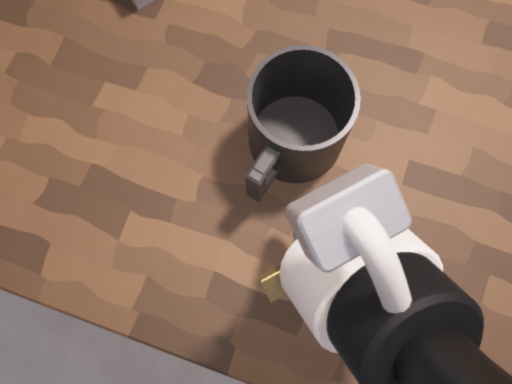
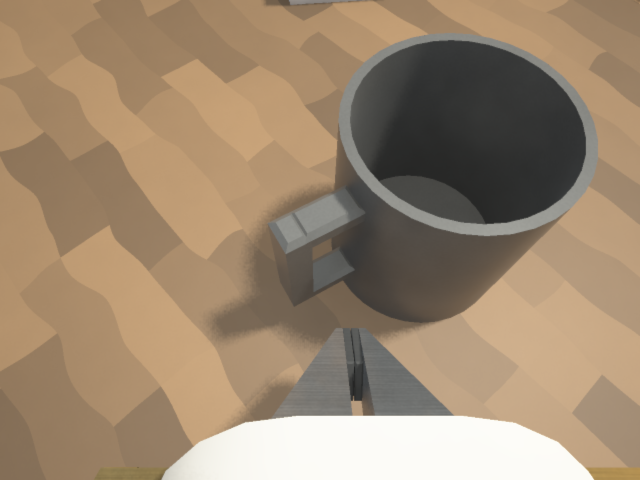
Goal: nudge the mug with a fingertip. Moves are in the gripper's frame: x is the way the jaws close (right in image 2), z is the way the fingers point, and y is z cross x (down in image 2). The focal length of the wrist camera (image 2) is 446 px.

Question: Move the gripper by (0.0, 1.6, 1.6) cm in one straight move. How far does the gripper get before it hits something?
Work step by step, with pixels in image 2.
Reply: Path of the gripper's tip: (349, 345) to (345, 359)
Height above the table: 4.9 cm to 2.6 cm
Nothing is in the way.
Answer: All the way
